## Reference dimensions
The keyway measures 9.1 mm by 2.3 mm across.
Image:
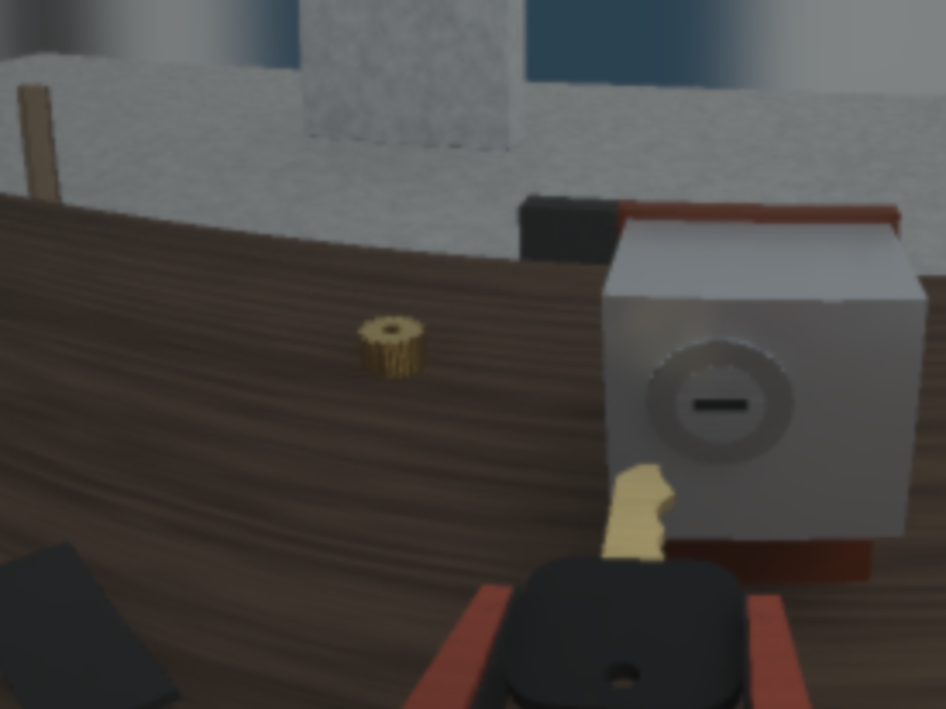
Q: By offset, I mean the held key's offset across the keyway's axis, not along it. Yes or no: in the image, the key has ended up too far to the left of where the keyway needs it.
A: Yes
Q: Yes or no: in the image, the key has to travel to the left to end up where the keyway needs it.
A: No
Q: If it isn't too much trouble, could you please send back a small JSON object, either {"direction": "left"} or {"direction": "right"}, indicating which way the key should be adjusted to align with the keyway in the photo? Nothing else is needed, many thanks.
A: {"direction": "right"}
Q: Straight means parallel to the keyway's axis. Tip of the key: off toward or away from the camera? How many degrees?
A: Toward, 2°
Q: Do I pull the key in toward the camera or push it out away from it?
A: Pull it in toward the camera, 1.8 mm.
